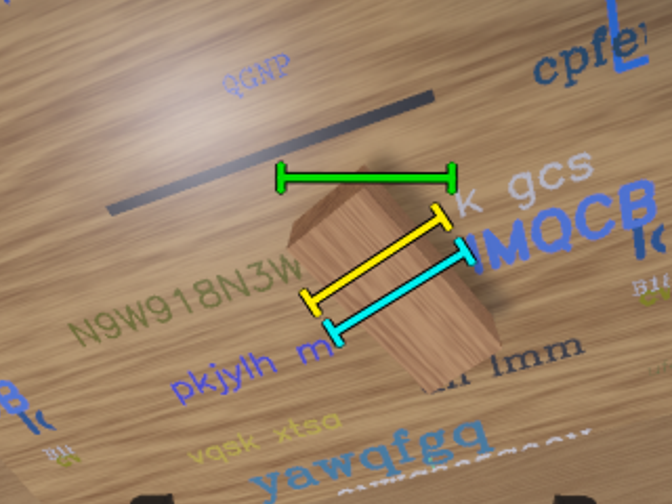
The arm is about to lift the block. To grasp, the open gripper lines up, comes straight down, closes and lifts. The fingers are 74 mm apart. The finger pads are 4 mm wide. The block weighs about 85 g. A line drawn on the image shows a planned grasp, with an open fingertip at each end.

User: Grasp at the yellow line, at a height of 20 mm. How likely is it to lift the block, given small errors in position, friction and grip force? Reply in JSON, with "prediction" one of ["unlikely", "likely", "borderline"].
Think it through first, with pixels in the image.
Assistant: Open fingertips: [310, 302] and [441, 217]
Way in: clear.
The fingers overlap it by 10 mm from their tips.
Width at the pads: 44 mm
Once gripped, the pads press on it head-on.
Weight: about 85 g
Center of mass: [398, 285], 20 mm horizontally from the middle of where it's gripped
The pads can hold that.
Answer: {"prediction": "likely"}
